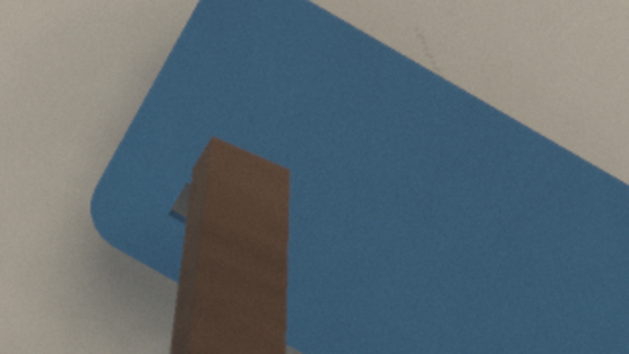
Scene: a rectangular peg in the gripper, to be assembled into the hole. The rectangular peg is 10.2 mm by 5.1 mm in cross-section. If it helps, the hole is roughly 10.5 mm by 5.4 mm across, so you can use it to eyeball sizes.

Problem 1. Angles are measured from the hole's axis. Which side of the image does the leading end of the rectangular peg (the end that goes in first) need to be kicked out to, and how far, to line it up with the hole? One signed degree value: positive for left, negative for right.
3°
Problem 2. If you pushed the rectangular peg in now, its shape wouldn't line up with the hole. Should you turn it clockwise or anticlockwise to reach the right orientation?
Turn it clockwise.
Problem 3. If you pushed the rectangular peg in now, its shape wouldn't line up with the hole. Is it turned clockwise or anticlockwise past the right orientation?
It's turned anticlockwise past it.
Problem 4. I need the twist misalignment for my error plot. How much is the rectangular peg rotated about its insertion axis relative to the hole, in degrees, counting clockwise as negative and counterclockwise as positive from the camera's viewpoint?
3°
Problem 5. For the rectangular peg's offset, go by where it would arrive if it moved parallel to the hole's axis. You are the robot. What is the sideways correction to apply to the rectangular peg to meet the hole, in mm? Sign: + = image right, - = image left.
-3.2 mm
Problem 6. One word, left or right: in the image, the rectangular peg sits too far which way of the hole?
right
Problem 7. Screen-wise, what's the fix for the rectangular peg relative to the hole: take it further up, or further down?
Take it further down on the screen.
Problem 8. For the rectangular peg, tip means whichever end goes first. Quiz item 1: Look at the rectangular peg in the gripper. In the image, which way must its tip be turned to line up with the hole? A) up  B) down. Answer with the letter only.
B
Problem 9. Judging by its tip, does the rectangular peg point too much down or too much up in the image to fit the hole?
up
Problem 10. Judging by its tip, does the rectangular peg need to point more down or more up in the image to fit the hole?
down
